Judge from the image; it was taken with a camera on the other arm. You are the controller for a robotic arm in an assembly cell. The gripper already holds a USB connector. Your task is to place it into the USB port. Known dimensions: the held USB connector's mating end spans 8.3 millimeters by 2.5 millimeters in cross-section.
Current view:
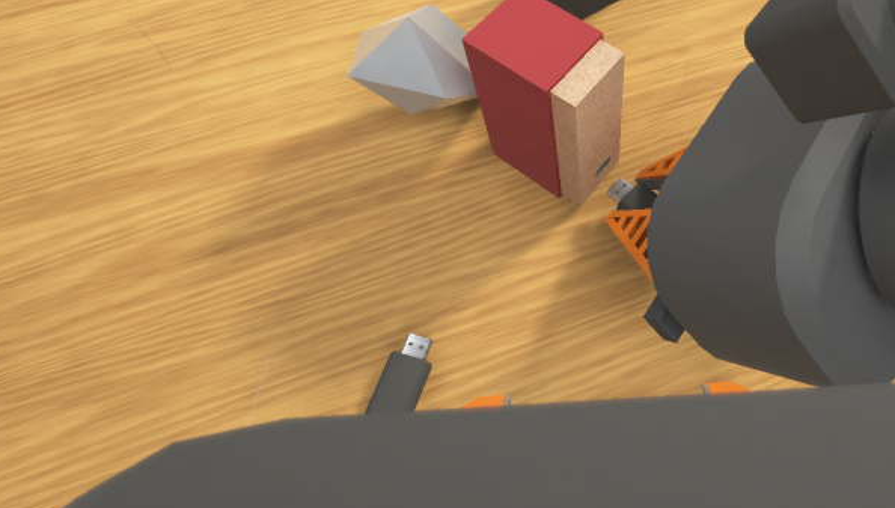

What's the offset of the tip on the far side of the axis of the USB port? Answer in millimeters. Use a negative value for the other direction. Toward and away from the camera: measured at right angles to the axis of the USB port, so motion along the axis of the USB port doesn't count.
-1.6

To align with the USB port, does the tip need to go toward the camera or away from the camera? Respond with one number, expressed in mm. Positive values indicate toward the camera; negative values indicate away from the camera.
-1.6

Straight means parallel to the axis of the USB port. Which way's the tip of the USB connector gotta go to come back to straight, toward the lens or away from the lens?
Toward

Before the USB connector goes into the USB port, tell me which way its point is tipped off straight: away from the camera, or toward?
Away

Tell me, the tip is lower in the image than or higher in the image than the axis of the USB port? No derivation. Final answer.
lower

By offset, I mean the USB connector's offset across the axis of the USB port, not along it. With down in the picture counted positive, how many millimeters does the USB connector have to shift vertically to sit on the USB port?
-3.4 mm

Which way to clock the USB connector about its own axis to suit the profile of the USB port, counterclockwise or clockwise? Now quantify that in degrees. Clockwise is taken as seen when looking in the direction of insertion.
Can't tell exactly from this view: somewhere between 19.0 deg clockwise and 11.0 deg counterclockwise. I'd look again from closer, or from another side.

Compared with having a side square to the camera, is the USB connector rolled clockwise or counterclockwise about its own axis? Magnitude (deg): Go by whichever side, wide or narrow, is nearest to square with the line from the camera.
Hard to tell from this view: somewhere between 46.0 deg clockwise and 16.0 deg clockwise. A closer look or another angle would help.
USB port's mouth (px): (602, 166)
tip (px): (613, 185)
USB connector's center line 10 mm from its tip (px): (635, 202)
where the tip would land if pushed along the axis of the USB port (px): (596, 174)
